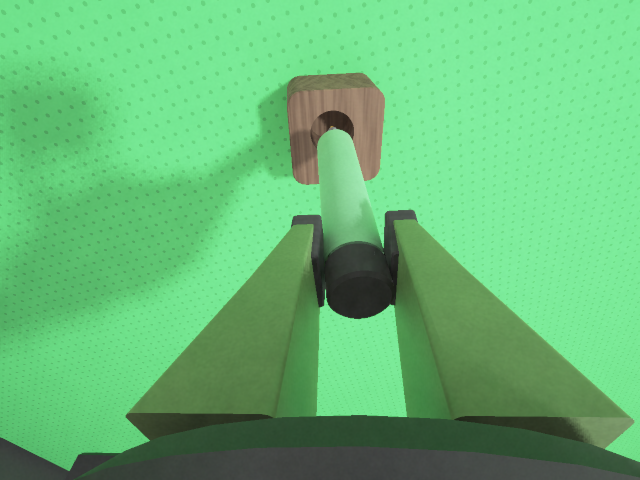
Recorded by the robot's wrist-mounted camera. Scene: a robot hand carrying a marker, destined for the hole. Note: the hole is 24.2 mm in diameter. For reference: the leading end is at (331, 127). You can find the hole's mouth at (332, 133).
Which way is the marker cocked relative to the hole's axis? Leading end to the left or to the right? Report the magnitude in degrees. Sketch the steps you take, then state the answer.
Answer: Leading end at (331, 127)
50 mm back along its center line: (338, 167)
If it were straight, that would be at (344, 166)
The difference has a component of 5.6 px to the left
At about 2.36 px/mm, that's 5.6 / 2.36 = 2.4 mm
Its back end leans asin(2.4 / 50) = 3° that way, so its leading end points to the right
=> 3° right
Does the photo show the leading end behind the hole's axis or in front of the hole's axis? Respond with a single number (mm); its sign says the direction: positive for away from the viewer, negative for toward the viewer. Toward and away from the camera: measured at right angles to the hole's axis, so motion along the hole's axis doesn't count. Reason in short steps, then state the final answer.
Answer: Leading end at (331, 127), hole at (332, 133)
Gap along the axis ≈ 0.2 mm
Pushed straight in, it lands at (331, 127)
Its miss has a component of 5.6 px toward the viewer
Scale that way ≈ 1.79 px/mm
Offset = 5.6 / 1.79 = 3.1 mm
=> -3.1
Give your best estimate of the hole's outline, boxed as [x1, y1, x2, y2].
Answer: [310, 110, 354, 154]
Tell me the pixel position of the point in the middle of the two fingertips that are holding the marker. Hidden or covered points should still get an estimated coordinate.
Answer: (353, 239)
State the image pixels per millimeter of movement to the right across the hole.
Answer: 1.8
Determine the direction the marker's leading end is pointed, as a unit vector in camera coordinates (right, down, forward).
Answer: [-0.03, -0.61, 0.79]
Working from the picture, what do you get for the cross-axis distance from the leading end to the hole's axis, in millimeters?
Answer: 3.2
